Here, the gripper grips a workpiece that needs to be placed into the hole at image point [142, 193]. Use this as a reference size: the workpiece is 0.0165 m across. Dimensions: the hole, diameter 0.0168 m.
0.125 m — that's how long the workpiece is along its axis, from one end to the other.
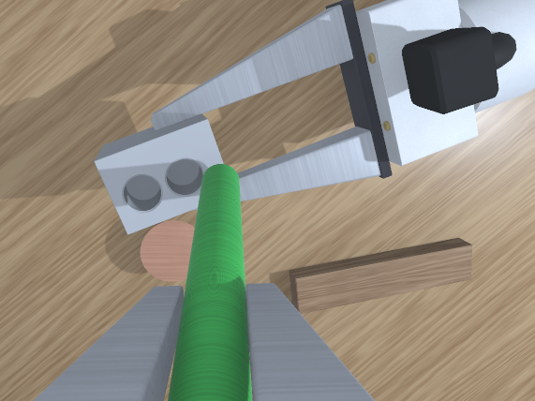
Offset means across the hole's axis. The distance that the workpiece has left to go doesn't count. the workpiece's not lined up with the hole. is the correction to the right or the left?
to the left
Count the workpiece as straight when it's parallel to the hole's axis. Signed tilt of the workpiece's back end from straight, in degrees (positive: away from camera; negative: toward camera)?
+5°
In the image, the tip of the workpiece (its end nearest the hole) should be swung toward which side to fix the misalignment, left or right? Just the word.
left
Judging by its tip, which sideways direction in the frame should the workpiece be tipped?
Left
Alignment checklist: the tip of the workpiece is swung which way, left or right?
right
